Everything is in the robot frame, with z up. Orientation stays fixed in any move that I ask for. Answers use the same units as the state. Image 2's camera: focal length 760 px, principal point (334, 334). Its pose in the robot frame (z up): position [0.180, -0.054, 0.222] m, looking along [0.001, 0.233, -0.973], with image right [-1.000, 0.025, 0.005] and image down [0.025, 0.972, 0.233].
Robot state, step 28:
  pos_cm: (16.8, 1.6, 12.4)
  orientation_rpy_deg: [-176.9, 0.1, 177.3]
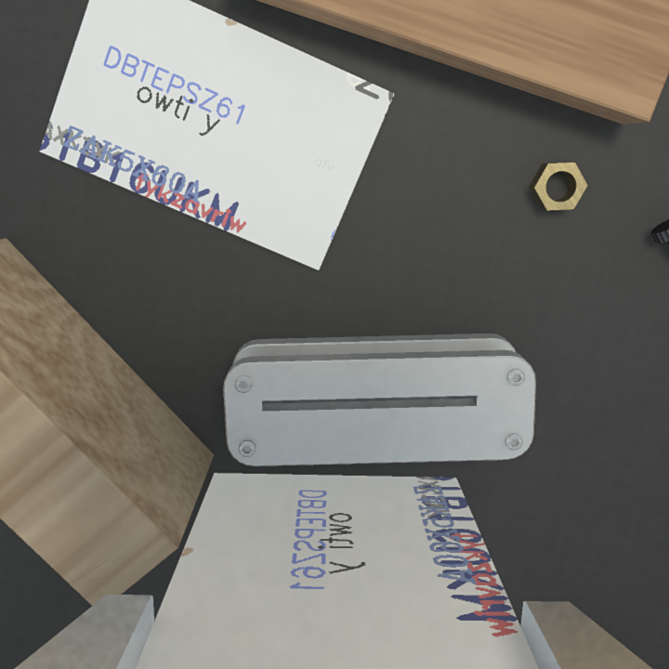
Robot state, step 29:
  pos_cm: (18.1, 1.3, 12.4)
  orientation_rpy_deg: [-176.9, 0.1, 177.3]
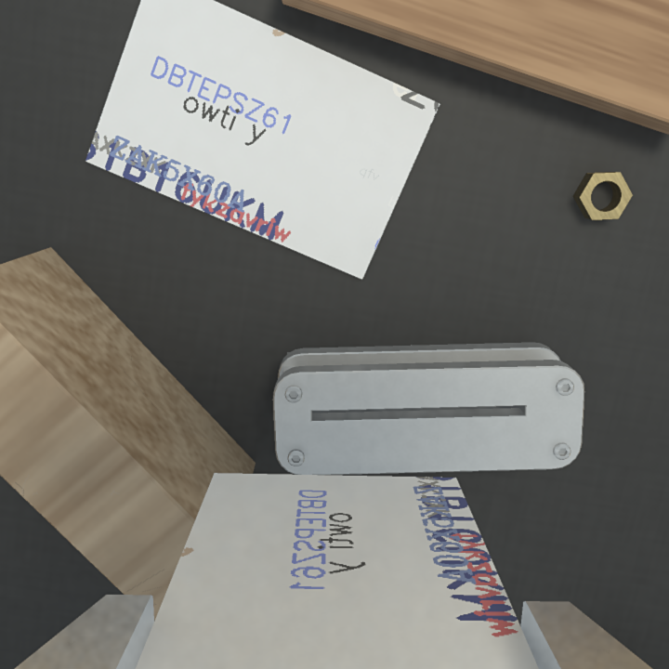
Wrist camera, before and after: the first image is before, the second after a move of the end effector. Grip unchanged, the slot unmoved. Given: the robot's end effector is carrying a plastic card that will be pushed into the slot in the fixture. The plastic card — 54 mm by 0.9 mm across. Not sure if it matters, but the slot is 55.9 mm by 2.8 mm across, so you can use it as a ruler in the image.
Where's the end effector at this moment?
(18.1, 1.3, 12.4)
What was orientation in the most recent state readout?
[-176.9, 0.1, 177.3]
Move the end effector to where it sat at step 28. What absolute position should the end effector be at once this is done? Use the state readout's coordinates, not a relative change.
(16.8, 1.6, 12.4)
